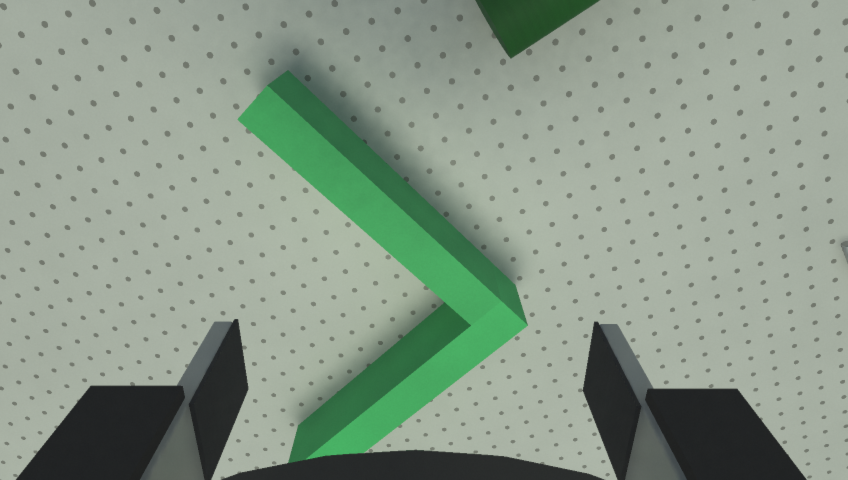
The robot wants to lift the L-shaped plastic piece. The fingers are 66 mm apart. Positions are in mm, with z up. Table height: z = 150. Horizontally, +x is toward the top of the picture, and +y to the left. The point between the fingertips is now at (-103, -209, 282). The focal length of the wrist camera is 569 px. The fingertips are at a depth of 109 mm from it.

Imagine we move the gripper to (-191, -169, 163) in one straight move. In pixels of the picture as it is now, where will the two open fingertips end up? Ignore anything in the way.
(255, 353) and (403, 354)

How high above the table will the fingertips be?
13 mm

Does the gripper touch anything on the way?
Yes.
